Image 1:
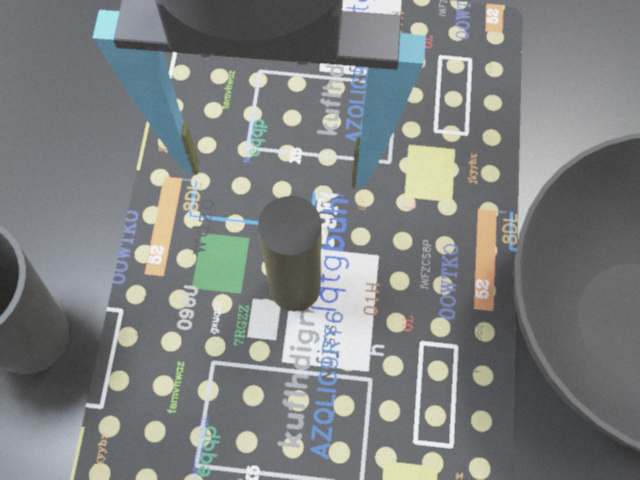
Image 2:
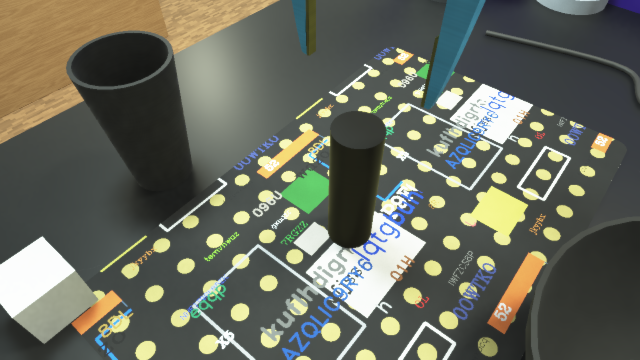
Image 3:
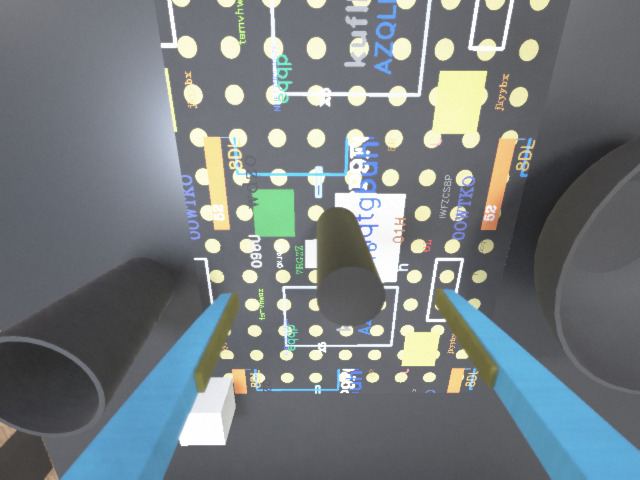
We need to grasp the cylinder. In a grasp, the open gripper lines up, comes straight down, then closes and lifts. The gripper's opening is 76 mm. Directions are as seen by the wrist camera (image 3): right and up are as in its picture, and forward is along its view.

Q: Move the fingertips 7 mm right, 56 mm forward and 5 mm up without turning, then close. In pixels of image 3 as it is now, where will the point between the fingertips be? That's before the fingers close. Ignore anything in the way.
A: (343, 270)

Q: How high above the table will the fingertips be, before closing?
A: 74 mm

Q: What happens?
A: It's held firmly, and lifts cleanly.
